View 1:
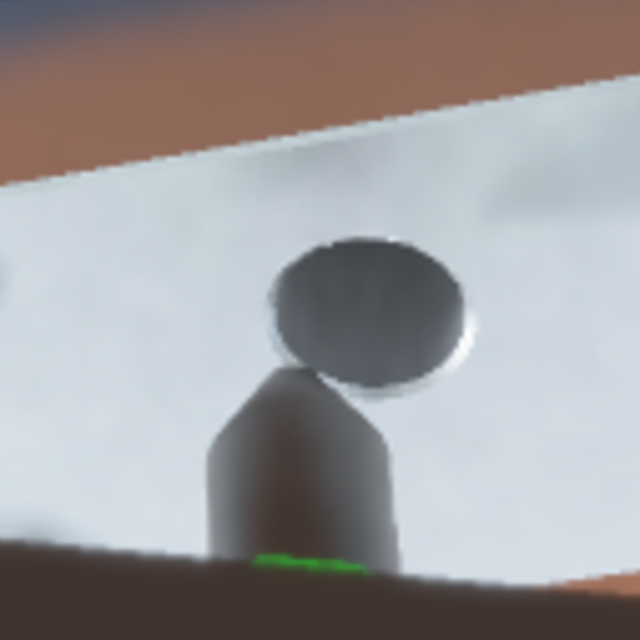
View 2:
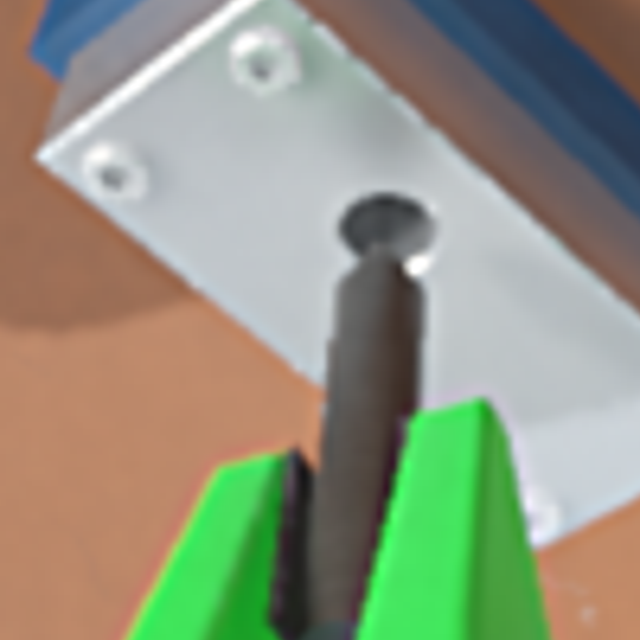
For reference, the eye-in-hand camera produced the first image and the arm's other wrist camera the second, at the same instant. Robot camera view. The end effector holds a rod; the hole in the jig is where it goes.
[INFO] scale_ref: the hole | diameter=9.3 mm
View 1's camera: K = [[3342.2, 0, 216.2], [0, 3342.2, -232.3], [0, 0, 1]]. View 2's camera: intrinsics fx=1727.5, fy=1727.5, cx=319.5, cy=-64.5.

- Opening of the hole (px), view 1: (369, 319)
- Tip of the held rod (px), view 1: (292, 384)
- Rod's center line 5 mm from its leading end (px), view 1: (297, 465)
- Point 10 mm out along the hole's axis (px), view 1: (360, 464)
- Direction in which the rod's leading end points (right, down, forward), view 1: [-0.03, -0.57, 0.82]
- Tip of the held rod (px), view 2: (383, 252)
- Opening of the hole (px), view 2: (387, 234)
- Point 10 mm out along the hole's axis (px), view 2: (382, 309)
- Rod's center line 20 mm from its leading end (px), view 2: (370, 443)
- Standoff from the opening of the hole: 7 mm
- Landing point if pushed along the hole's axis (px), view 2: (387, 203)
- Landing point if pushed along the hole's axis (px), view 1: (300, 289)
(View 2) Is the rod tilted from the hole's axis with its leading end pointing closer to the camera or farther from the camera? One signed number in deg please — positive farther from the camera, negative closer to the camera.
-7
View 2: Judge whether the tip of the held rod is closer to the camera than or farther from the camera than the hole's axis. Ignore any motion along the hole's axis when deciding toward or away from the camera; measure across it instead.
Closer
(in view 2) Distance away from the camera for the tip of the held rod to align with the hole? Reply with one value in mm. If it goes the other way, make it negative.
4
